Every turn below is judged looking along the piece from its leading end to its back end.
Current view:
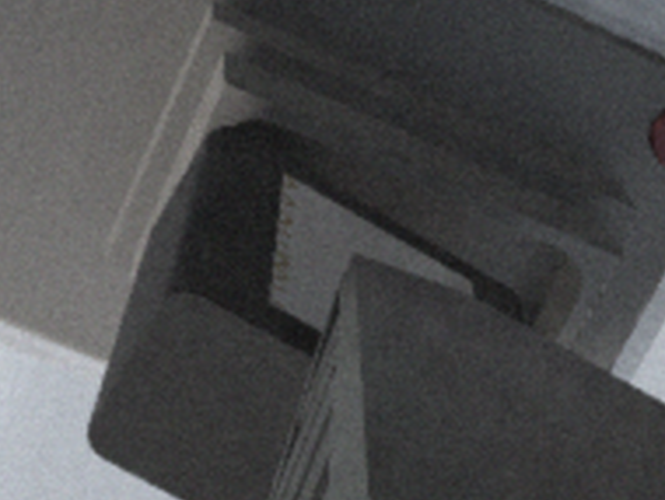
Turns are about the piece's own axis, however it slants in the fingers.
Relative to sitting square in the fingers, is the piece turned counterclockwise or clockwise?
Counterclockwise
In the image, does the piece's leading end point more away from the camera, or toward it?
Away
